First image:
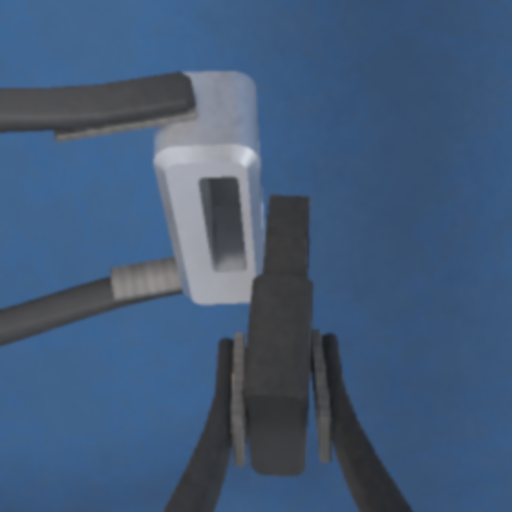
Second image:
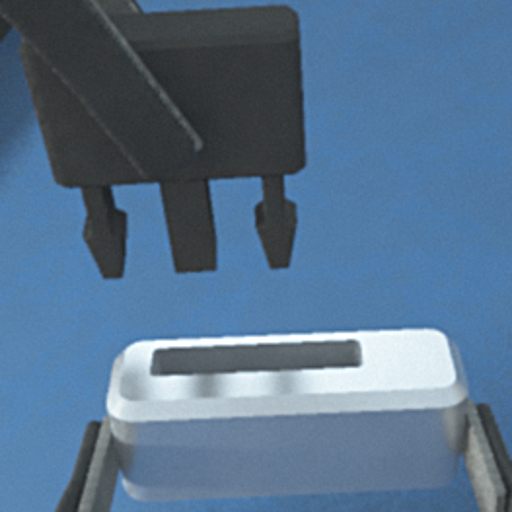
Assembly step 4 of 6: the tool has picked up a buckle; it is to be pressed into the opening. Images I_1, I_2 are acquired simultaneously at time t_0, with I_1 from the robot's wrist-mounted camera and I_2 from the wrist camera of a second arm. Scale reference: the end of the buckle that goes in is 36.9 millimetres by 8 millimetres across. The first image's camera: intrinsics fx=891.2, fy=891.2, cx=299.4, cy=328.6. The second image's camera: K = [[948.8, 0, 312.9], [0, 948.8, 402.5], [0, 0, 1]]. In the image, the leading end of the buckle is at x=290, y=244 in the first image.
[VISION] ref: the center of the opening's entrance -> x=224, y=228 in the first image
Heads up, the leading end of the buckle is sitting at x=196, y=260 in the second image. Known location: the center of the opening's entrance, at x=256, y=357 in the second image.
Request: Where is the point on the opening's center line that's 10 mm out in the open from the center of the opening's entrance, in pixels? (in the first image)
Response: x=225, y=266

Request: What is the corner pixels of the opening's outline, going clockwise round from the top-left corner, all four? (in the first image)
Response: x=197, y=177, x=238, y=176, x=247, y=271, x=212, y=272

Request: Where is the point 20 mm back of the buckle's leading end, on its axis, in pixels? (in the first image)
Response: x=284, y=329

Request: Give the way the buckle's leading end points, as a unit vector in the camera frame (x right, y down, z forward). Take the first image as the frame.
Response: [0.06, -0.87, 0.48]

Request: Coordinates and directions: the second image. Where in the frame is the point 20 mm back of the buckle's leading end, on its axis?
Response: x=181, y=163

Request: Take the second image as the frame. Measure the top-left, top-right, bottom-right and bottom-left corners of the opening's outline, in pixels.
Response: x=152, y=347, x=360, y=338, x=364, y=367, x=148, y=377

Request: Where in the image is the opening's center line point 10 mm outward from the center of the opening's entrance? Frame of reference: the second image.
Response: x=253, y=311

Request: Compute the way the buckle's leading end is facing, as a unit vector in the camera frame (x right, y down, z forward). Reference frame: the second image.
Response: [0.04, 0.68, 0.73]

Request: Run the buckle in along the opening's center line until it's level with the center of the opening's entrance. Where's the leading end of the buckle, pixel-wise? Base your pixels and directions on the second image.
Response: x=203, y=313

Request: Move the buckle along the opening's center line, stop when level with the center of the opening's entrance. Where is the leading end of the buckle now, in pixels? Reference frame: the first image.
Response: x=287, y=199

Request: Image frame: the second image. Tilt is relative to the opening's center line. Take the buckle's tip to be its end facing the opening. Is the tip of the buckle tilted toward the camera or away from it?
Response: away

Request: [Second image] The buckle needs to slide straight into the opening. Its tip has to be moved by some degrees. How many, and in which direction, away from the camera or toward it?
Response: 6 degrees, toward the camera.

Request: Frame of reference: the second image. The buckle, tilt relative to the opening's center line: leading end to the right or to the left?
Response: right

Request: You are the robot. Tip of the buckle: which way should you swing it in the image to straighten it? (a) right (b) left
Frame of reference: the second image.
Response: b

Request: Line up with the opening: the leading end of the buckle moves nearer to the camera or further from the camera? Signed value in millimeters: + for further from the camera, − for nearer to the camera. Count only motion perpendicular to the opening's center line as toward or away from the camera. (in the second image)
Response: -15.0

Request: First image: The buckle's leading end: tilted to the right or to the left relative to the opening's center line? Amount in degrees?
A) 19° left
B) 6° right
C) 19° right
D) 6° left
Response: B

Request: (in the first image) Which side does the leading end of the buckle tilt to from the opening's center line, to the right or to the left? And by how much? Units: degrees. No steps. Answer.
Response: right, 6°
